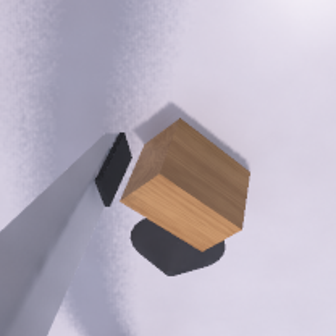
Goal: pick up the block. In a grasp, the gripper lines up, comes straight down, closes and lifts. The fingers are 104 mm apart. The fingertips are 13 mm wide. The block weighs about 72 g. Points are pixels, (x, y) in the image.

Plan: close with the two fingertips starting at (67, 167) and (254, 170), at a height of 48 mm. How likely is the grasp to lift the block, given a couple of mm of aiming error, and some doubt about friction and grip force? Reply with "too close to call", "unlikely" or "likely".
unlikely
